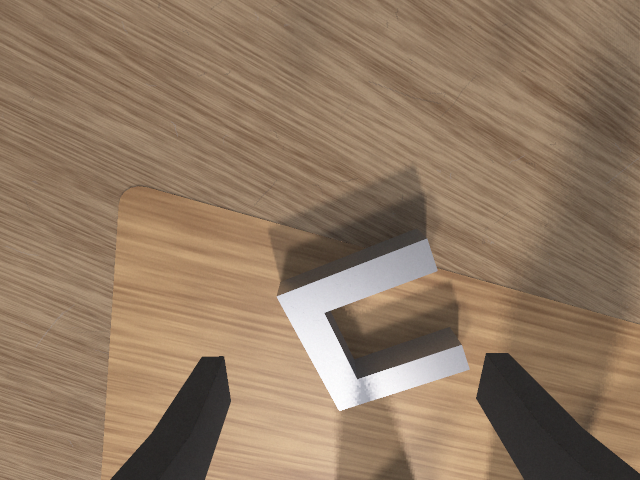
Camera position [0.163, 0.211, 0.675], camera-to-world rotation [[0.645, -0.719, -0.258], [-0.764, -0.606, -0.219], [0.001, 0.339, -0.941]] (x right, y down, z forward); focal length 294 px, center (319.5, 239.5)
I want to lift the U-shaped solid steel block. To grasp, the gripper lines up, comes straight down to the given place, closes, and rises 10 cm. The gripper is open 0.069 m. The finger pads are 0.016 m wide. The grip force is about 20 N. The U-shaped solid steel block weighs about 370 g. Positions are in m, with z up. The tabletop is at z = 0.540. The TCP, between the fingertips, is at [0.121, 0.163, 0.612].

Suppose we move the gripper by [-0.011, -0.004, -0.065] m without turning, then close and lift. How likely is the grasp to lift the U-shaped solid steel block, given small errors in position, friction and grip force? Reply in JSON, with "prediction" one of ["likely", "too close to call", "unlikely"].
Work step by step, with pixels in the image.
Open fingertips: [260, 294] and [399, 292]
Their height above the table: 0.007 m
Way in: clear.
The fingers overlap it by 0.008 m from their tips.
Width at the pads: 0.052 m
Once gripped, the pads press on it about 20° from head-on.
Weight: about 370 g
Center of mass: [363, 330], 0.030 m horizontally from the middle of where it's gripped
The pads can hold that.
Answer: {"prediction": "likely"}

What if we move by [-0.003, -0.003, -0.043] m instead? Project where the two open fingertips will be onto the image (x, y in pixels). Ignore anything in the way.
[260, 305] and [426, 303]

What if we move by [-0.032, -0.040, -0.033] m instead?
[284, 409] and [441, 407]
